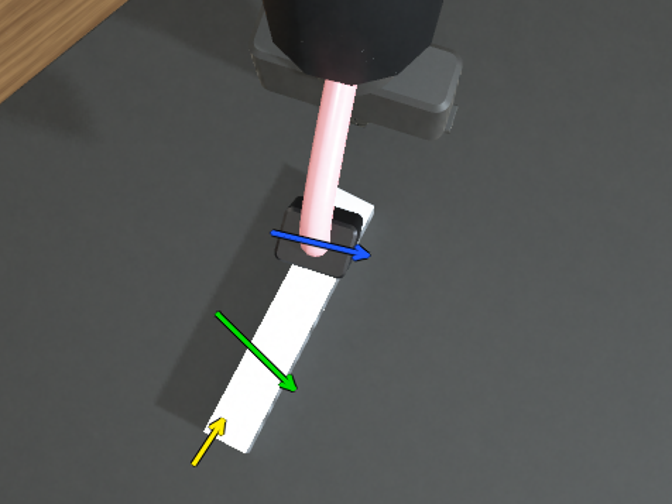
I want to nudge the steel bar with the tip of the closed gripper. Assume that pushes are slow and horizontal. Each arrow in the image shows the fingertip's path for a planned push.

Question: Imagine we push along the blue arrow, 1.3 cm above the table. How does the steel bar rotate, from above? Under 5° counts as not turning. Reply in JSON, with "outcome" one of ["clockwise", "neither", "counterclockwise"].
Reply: {"outcome": "clockwise"}
